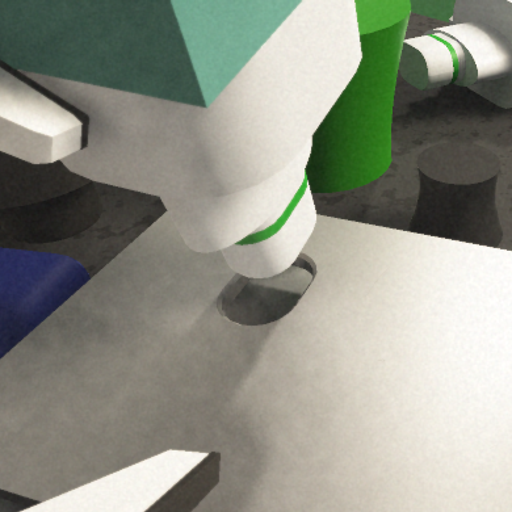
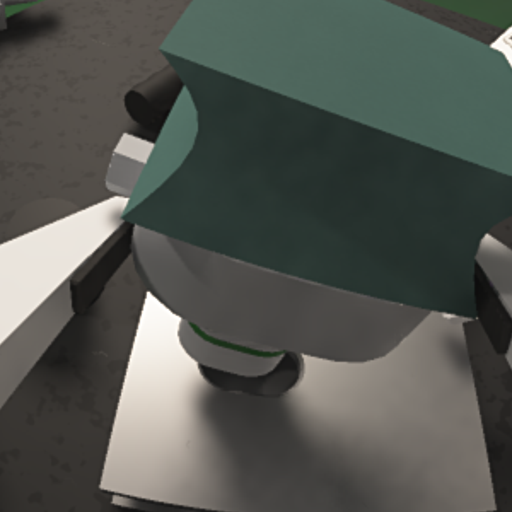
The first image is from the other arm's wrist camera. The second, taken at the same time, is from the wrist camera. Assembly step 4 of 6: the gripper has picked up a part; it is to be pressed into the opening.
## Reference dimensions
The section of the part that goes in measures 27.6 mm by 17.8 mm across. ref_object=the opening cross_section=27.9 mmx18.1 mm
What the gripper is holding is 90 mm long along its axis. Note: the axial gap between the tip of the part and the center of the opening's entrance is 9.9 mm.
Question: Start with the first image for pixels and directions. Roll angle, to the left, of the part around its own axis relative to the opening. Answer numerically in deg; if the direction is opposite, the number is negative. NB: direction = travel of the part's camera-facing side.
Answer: 2
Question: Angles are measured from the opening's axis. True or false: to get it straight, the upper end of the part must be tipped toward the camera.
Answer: False
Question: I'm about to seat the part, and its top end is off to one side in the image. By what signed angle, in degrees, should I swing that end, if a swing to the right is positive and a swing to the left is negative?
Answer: 6°
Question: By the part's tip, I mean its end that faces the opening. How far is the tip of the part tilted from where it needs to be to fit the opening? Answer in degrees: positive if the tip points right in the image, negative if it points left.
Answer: +6°
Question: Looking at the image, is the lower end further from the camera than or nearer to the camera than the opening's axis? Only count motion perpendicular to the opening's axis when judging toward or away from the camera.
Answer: Further
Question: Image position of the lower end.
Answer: (273, 237)
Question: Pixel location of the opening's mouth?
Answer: (268, 284)
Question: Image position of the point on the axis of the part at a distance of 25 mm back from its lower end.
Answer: (243, 158)
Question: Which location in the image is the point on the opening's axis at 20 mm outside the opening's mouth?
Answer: (252, 218)
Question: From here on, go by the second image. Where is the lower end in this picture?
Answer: (228, 343)
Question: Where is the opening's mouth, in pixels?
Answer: (251, 362)
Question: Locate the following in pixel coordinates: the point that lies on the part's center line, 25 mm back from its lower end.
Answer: (256, 293)
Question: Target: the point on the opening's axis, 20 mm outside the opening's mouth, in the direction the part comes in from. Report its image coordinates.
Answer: (257, 327)
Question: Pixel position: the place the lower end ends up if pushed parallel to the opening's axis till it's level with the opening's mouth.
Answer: (226, 360)
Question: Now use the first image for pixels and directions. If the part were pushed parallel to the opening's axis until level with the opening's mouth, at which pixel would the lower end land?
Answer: (279, 268)
